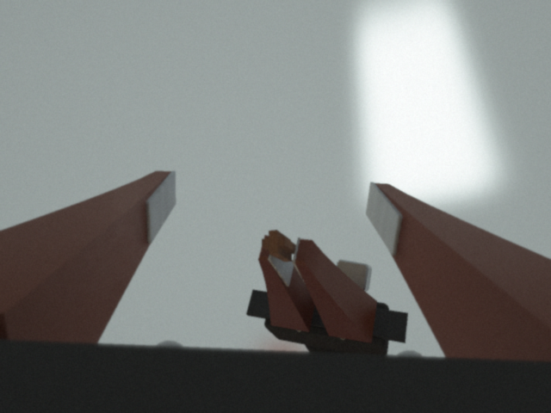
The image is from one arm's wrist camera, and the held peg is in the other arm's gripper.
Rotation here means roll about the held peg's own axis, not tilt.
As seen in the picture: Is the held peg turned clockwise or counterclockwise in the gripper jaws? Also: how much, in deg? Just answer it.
Counterclockwise, 11.3°
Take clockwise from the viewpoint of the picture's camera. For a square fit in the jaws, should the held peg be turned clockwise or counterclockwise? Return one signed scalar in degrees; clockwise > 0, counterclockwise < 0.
11.3
